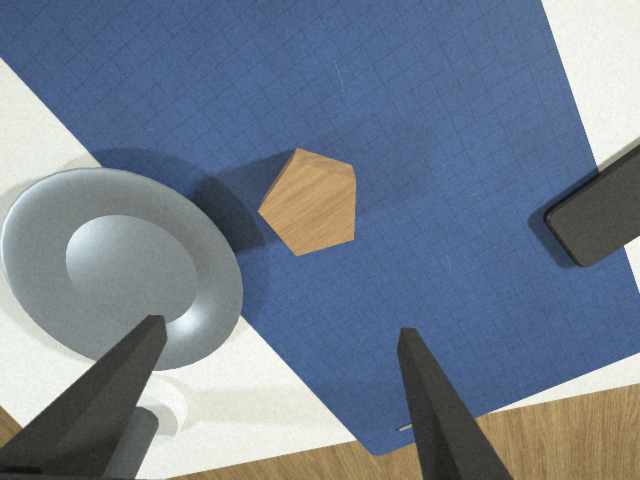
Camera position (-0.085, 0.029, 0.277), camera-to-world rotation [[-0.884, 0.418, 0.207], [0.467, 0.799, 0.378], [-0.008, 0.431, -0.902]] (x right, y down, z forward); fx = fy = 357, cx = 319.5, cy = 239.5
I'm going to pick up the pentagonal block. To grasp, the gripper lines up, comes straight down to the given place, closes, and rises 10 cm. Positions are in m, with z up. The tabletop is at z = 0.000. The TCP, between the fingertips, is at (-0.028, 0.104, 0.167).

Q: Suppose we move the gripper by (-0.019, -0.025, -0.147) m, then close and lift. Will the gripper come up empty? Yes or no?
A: No

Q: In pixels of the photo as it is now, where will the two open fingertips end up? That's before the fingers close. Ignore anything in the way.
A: (245, 159) and (371, 166)

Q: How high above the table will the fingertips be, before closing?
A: 0.020 m

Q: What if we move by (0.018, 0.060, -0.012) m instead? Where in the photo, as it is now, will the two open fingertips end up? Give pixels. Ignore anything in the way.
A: (222, 411) and (406, 419)

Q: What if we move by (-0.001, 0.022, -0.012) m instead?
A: (209, 343) and (413, 353)

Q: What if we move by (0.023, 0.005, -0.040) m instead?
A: (167, 300) and (346, 309)

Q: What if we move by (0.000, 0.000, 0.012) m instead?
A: (152, 349) and (406, 361)

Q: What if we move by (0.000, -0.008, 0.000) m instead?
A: (151, 311) and (390, 323)

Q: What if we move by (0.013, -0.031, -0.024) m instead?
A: (118, 250) and (332, 261)

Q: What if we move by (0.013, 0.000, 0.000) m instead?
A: (139, 339) and (367, 350)
